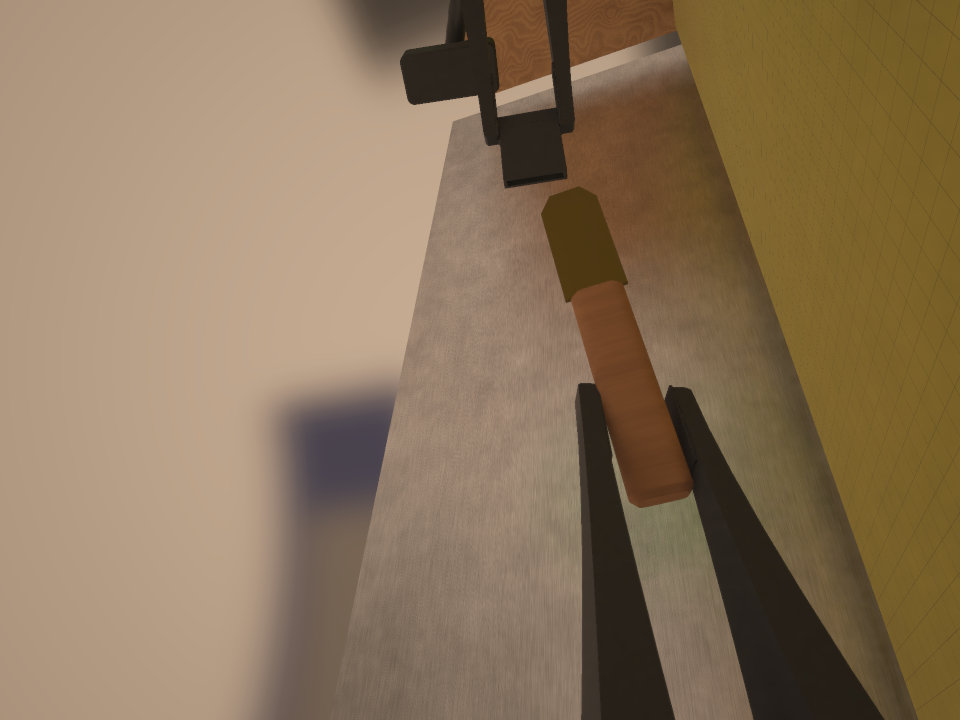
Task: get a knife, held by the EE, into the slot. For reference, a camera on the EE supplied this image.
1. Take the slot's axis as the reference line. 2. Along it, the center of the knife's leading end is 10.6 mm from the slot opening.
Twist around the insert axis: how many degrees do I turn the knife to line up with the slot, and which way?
8°, clockwise
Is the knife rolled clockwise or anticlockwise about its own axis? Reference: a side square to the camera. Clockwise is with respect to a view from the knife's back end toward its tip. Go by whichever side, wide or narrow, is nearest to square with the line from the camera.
clockwise
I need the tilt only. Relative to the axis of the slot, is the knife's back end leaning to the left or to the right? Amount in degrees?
6° right
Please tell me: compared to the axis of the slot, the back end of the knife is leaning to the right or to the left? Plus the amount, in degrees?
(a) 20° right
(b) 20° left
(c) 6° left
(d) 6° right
d
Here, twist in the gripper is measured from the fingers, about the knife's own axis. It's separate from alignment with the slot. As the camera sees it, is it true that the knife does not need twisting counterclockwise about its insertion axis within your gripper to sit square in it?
Yes
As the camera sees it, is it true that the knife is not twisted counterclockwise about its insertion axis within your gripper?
No
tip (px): [564, 192]
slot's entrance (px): [535, 179]
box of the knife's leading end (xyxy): [549, 186, 579, 197]
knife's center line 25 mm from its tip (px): [579, 238]
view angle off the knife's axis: 45°
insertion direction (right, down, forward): [-0.04, -0.87, 0.50]
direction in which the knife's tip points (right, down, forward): [-0.15, -0.85, 0.51]
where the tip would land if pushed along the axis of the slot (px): [561, 173]
